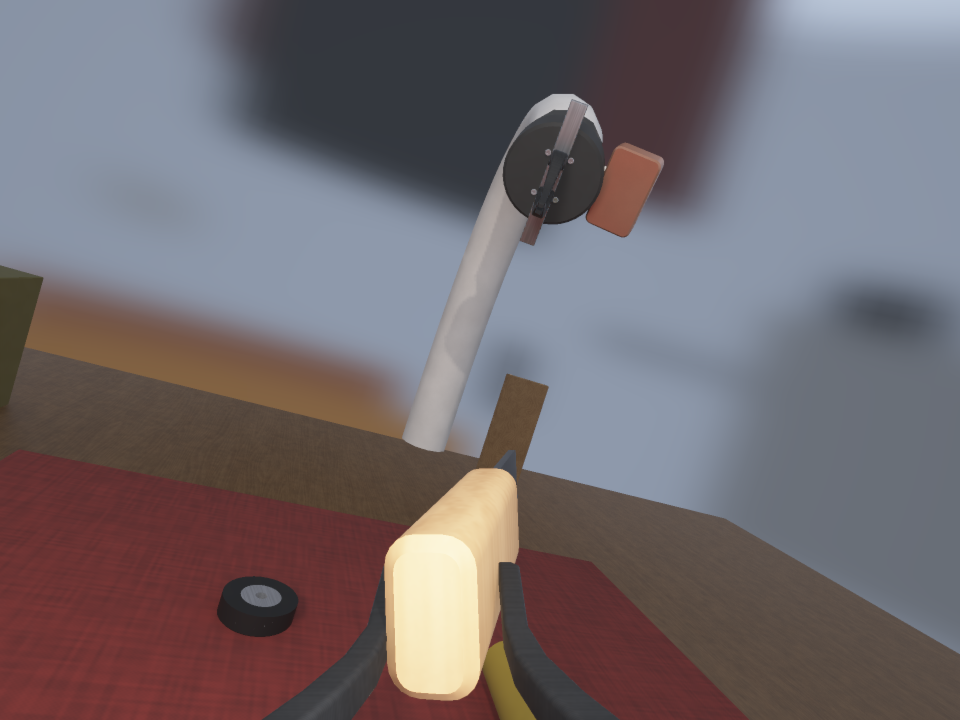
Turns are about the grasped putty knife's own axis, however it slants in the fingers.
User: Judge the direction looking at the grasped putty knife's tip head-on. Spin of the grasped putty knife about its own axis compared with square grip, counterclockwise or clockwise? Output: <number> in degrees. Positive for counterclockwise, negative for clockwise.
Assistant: -2.0
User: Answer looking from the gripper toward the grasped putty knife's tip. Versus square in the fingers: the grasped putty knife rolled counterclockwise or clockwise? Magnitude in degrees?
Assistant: 2.0° counterclockwise
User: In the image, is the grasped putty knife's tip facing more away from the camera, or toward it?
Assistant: Away
